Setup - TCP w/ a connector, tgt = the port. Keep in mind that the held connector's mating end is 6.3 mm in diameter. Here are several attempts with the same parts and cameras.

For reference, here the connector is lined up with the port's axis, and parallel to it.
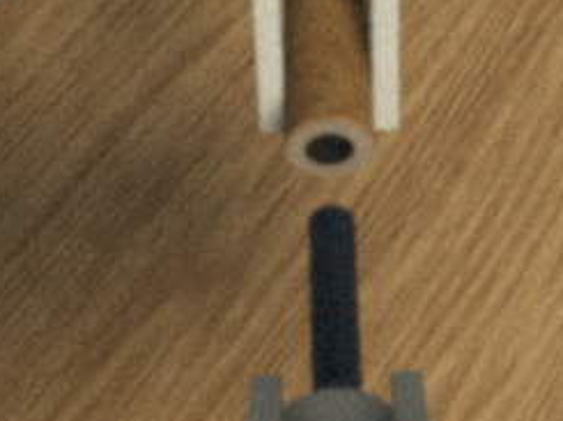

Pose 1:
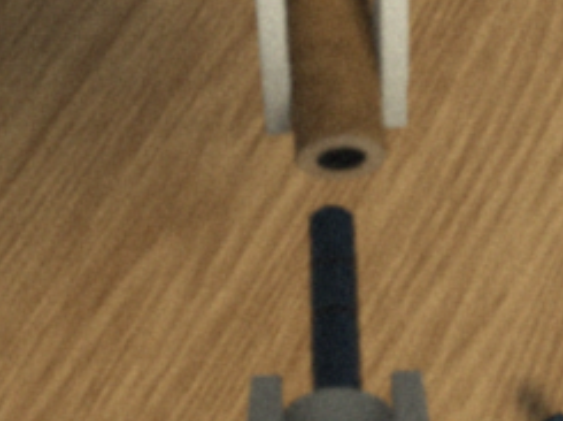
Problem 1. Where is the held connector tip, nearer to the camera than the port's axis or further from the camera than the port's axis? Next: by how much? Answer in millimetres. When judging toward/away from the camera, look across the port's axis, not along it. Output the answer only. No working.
0.0 mm

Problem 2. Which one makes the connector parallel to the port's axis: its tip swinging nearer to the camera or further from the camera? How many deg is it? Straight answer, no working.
Nearer, 10°

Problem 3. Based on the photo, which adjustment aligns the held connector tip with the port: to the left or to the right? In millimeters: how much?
Right, 2.0 mm
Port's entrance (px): (341, 158)
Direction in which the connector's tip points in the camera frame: [-0.04, -0.82, 0.58]
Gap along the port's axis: 8.3 mm

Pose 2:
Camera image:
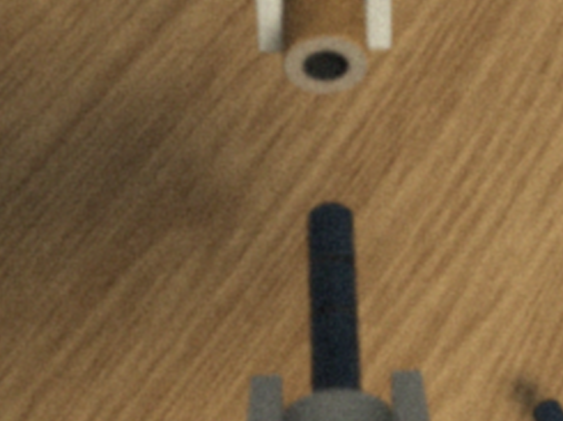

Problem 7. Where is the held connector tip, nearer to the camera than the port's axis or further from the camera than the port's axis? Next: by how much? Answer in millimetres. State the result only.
Nearer, 1.7 mm

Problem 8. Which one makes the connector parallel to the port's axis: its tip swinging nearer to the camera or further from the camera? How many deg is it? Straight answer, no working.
0°

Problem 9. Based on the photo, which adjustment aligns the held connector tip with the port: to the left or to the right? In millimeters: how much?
Right, 0.1 mm
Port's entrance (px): (325, 65)
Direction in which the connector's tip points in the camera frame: [-0.04, -0.83, 0.56]
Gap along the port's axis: 27.3 mm

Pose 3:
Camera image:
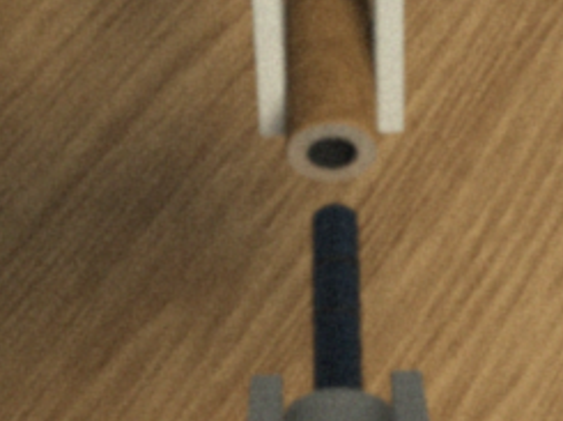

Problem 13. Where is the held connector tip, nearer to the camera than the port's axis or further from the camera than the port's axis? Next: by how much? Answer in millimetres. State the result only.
Further, 3.7 mm

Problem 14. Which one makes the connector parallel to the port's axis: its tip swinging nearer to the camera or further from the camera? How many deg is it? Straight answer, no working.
Further, 1°

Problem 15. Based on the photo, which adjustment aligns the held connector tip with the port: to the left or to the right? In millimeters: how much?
Left, 0.1 mm
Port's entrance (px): (332, 153)
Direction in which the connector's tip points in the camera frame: [-0.02, -0.82, 0.57]
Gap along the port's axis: 7.3 mm

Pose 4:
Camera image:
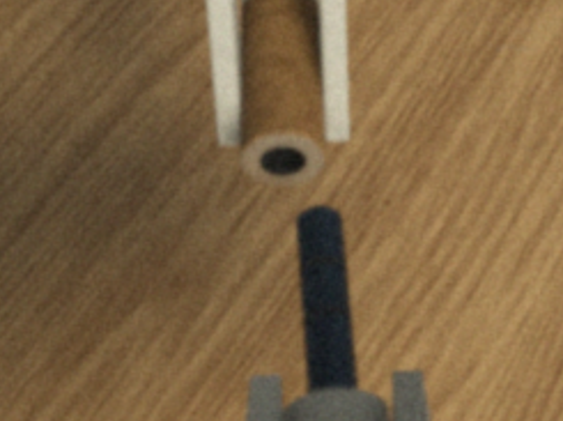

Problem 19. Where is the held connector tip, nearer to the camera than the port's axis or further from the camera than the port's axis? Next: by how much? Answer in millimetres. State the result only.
Nearer, 9.1 mm

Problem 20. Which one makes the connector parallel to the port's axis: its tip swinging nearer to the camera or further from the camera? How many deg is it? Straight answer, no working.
0°

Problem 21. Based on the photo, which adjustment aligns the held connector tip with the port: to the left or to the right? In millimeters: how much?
Left, 4.8 mm
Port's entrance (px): (283, 160)
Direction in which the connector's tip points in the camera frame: [-0.08, -0.81, 0.58]
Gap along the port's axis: 16.8 mm

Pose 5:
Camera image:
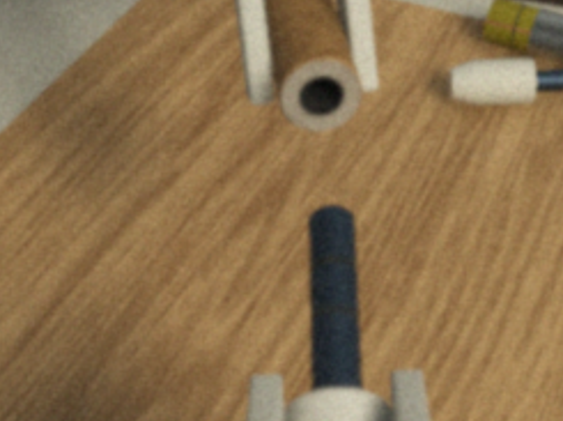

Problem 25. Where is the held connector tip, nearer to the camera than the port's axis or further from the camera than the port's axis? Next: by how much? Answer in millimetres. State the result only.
Further, 1.5 mm

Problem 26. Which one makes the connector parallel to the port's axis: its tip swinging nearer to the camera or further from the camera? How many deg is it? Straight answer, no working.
Further, 15°

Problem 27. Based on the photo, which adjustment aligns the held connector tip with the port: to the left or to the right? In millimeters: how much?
Right, 3.4 mm
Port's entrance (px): (321, 96)
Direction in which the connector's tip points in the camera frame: [-0.04, -0.82, 0.58]
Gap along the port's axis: 26.7 mm

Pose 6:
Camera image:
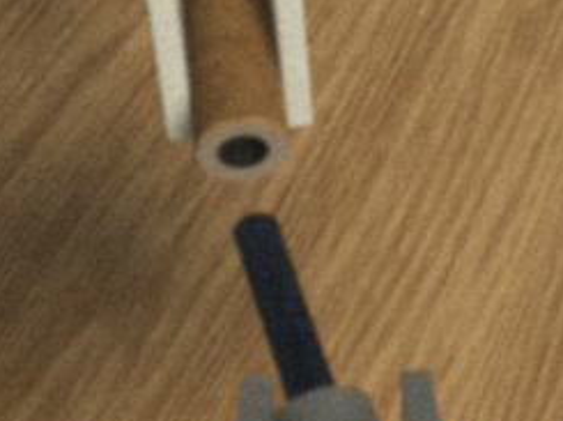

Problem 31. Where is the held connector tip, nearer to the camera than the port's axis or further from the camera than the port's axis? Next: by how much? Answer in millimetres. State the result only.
Further, 6.5 mm

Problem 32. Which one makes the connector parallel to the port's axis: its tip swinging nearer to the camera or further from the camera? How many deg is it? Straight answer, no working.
0°

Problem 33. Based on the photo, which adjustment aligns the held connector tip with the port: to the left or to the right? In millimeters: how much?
Left, 0.3 mm
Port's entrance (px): (243, 151)
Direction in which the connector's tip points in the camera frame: [-0.31, -0.78, 0.54]
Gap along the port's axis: 7.0 mm

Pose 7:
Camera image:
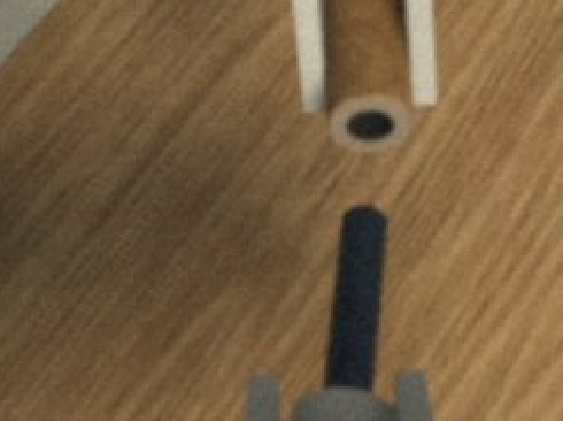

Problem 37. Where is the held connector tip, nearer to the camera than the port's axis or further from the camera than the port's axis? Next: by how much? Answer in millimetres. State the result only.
Nearer, 3.1 mm

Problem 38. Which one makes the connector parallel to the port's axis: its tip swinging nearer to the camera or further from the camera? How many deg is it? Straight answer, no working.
0°

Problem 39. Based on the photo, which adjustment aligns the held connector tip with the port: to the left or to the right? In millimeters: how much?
Right, 1.3 mm
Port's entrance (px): (370, 125)
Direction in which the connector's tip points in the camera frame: [0.09, -0.81, 0.58]
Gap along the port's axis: 18.2 mm
